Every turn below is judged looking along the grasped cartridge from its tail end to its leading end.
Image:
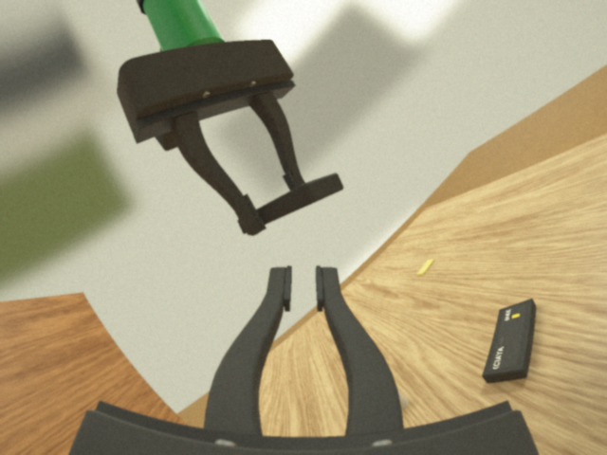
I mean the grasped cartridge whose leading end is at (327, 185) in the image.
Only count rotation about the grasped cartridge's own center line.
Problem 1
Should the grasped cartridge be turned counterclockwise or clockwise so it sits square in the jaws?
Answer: clockwise
